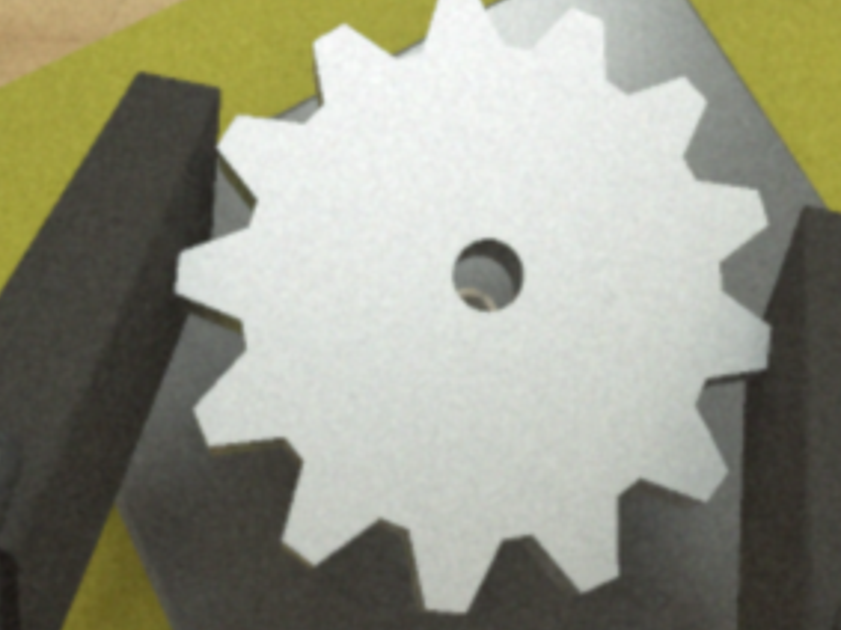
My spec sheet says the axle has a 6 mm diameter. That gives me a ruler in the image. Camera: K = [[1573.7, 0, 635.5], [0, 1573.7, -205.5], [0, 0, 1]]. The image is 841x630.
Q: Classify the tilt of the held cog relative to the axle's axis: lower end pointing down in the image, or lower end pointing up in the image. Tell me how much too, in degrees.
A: up, 1.5°
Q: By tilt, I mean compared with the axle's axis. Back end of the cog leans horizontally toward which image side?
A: Right
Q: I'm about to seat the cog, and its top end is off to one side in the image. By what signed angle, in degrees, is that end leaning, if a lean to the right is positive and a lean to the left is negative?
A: 2.8°
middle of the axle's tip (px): (468, 317)
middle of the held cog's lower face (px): (477, 292)
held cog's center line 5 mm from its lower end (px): (484, 281)
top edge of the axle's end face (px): (470, 294)
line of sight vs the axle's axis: 12.4°
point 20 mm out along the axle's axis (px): (484, 268)
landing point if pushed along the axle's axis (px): (469, 317)
